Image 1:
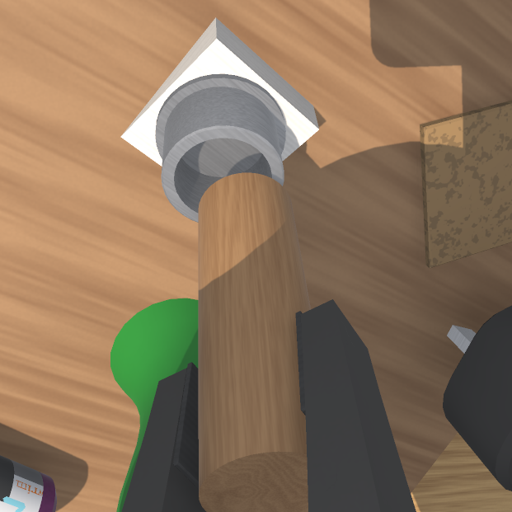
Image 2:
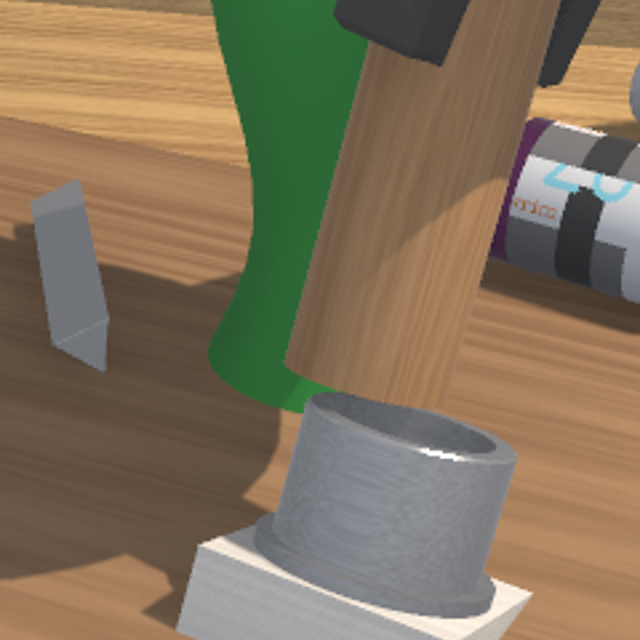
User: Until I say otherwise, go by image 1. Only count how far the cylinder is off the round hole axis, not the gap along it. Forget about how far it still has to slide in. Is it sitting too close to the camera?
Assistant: No
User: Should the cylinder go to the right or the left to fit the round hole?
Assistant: It should go to the left.
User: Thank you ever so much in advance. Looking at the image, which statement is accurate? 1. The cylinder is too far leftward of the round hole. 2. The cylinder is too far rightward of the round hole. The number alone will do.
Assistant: 2
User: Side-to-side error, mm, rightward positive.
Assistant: 4.2 mm
